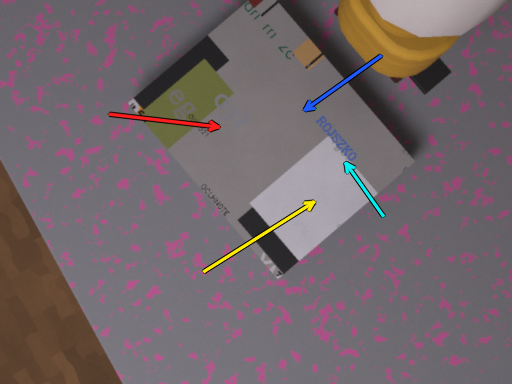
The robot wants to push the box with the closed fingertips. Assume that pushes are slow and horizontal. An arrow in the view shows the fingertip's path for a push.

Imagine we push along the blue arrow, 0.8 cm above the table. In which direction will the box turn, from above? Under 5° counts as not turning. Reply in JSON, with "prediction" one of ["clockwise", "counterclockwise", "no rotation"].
{"prediction": "no rotation"}
